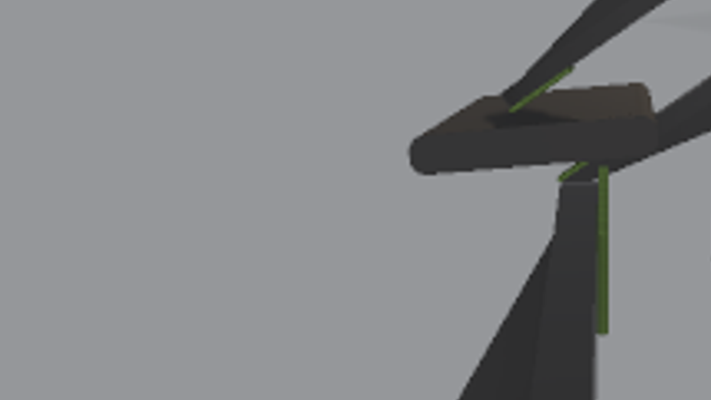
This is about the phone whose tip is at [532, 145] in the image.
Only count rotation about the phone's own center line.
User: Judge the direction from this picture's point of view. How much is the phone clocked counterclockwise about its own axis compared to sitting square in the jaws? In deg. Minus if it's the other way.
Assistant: -30

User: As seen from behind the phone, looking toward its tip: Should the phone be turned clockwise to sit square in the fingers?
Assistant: Yes

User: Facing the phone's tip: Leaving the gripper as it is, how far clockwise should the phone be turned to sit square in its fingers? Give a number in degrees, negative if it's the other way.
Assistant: -30
